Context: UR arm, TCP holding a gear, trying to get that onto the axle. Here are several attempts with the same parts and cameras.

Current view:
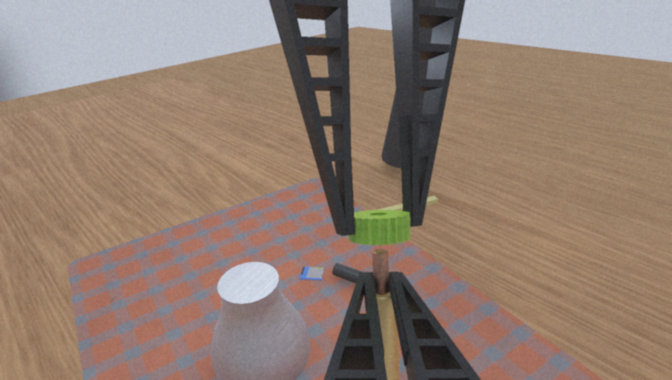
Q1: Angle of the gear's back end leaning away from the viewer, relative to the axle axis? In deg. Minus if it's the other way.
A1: 0
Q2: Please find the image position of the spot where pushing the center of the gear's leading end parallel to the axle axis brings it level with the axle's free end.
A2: [379, 250]
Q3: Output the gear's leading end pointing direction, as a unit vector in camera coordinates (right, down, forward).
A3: [0.05, 0.99, 0.10]

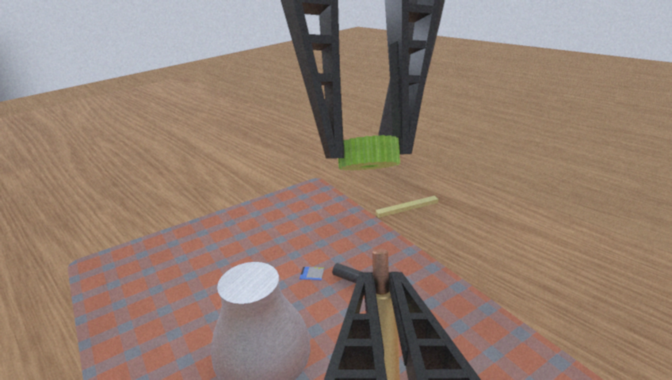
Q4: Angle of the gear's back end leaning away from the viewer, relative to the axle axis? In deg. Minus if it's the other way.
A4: 9
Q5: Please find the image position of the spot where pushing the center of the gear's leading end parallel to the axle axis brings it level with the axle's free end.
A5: [372, 249]
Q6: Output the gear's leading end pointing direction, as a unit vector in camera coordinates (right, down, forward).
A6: [0.07, 0.99, -0.07]

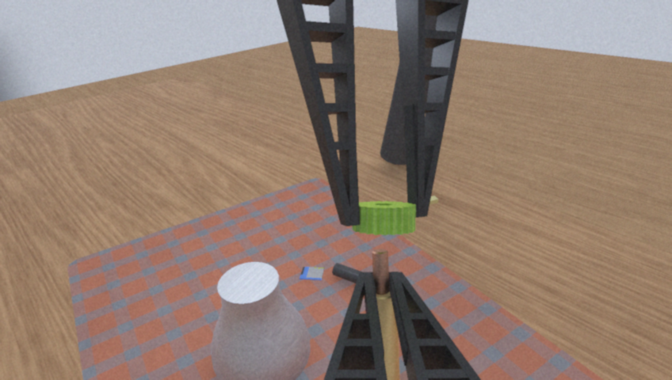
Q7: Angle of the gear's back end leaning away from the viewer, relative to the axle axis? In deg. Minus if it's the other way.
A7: 1
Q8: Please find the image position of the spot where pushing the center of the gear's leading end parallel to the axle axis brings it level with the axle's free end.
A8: [384, 252]
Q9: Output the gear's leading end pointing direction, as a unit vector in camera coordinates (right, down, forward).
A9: [0.00, 1.00, 0.08]

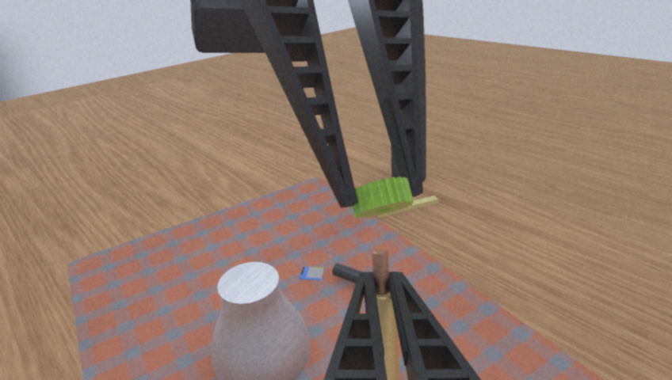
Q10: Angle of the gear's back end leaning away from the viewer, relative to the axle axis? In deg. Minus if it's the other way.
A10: 17
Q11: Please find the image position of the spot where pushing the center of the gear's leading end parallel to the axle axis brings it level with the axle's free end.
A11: [385, 248]
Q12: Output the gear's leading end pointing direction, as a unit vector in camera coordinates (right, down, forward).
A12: [0.22, 0.95, -0.22]

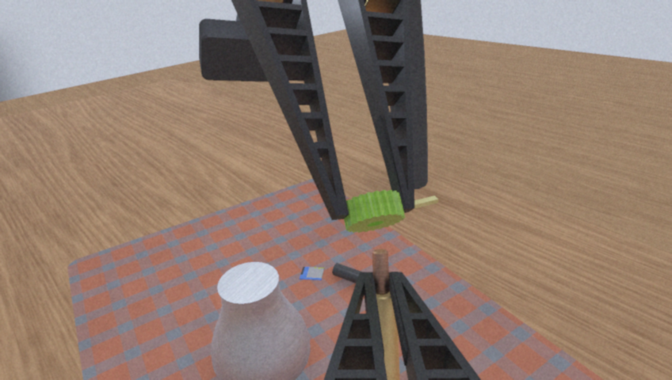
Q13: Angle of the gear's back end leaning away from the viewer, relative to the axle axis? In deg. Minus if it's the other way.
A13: 23
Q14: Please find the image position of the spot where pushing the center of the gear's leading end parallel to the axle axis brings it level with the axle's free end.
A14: [376, 248]
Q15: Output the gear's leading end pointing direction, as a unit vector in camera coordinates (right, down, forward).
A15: [0.19, 0.93, -0.32]
